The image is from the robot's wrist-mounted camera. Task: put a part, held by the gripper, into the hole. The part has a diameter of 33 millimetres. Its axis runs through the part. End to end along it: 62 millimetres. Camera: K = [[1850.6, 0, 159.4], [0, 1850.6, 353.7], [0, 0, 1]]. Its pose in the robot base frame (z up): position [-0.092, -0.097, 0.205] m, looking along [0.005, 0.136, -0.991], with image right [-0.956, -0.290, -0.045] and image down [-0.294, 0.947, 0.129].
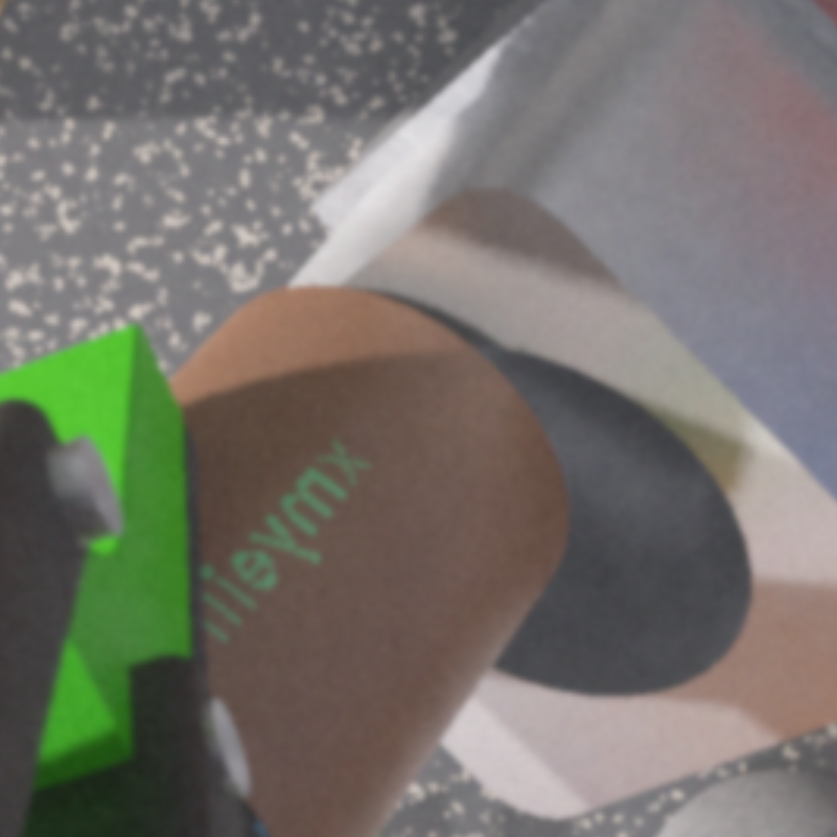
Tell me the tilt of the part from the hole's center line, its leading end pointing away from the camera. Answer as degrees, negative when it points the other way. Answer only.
-1.5
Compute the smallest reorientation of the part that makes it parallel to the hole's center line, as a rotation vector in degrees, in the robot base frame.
[1, -2, 1]
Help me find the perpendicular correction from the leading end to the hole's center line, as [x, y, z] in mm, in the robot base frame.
[-12.3, 3.0, 2.9]
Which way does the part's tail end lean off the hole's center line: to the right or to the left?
Left
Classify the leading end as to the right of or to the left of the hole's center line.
Left
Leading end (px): (381, 454)
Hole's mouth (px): (527, 529)
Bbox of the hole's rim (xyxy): [327, 346, 751, 697]
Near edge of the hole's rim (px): (626, 395)
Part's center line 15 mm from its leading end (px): (286, 570)
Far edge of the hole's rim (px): (445, 641)
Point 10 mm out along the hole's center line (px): (477, 612)
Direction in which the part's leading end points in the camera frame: [0.55, -0.56, 0.62]
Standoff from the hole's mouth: 1.5 mm
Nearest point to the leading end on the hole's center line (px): (520, 541)
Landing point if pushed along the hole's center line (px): (389, 442)
